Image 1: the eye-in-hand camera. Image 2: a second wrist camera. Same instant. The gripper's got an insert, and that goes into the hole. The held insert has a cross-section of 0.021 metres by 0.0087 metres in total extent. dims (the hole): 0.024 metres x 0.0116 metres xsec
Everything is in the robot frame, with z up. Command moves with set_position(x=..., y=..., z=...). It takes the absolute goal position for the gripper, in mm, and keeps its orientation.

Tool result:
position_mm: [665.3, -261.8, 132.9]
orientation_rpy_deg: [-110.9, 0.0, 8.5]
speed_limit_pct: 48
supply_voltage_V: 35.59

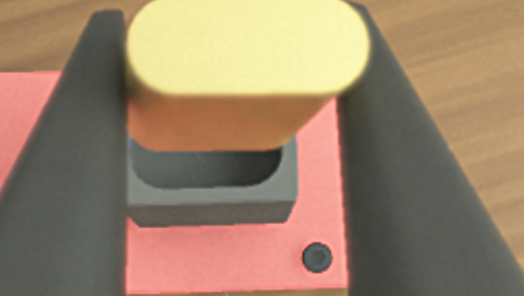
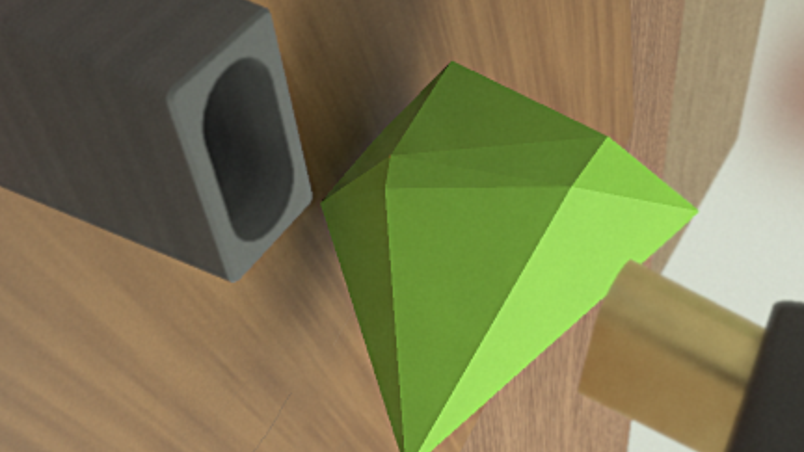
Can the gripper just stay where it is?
set_position(x=665.3, y=-261.8, z=132.9)

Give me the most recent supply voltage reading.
35.59 V

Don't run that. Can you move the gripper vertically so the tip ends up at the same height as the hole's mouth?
set_position(x=665.3, y=-261.8, z=89.9)
